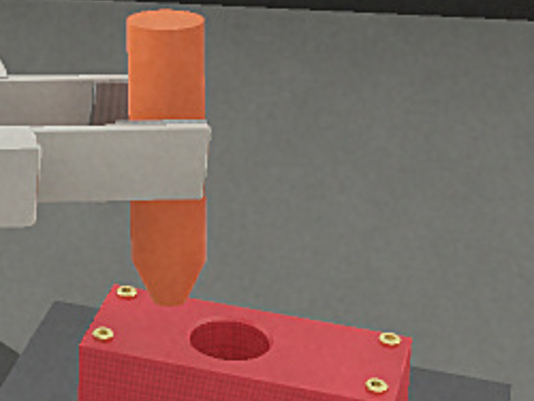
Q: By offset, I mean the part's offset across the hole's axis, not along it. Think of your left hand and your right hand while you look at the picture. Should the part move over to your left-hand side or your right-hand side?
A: It should move over to the right-hand side.
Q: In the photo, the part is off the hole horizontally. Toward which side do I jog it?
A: The right side
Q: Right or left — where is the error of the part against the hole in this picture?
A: Left
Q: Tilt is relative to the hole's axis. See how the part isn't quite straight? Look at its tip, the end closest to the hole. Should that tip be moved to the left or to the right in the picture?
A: Left
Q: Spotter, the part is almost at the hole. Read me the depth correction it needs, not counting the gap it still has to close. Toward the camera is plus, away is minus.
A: -5.1 mm
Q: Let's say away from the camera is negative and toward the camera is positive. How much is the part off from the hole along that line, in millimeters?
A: +5.1 mm
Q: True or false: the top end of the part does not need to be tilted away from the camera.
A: True
